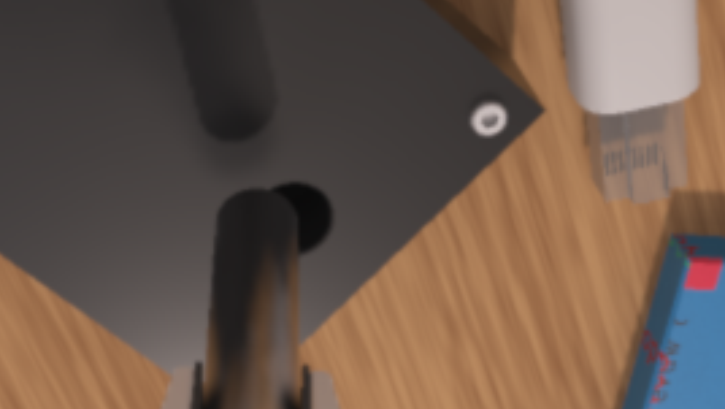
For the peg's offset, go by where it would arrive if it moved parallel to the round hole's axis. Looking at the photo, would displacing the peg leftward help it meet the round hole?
No
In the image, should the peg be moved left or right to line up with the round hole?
Right
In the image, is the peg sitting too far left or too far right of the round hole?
Left
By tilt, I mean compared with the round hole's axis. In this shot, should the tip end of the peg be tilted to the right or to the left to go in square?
It should be tilted to the left.
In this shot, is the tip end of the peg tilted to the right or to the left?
It's tilted to the right.
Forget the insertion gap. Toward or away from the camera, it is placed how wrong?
Too much toward the camera
